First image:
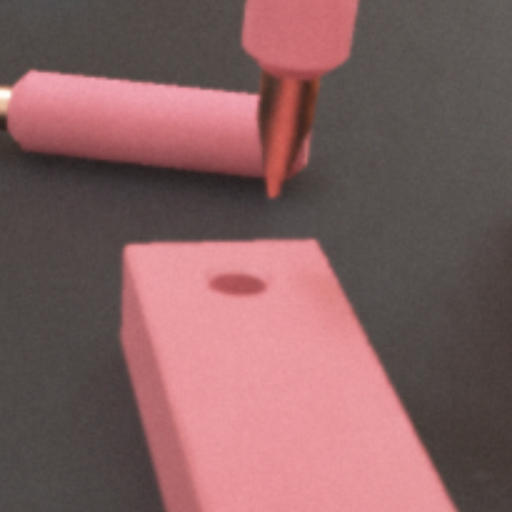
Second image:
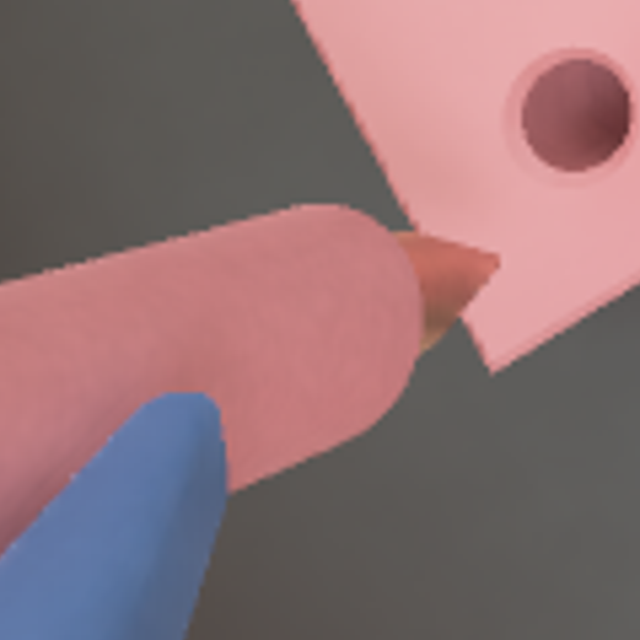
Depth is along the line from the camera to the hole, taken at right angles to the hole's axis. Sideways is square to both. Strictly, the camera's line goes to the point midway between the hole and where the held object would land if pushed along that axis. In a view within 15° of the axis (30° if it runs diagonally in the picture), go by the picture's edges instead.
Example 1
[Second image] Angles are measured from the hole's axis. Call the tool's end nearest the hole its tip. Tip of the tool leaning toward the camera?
Yes

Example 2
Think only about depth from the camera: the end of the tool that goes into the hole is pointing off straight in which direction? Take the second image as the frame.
Toward the camera

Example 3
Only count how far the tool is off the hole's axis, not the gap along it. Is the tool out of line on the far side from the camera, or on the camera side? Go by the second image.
On the far side from the camera, 3.6 mm.

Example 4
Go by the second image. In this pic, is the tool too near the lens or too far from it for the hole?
Too far

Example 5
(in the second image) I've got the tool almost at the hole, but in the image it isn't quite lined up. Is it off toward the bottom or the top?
bottom

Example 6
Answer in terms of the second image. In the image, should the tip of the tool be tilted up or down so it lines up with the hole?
up
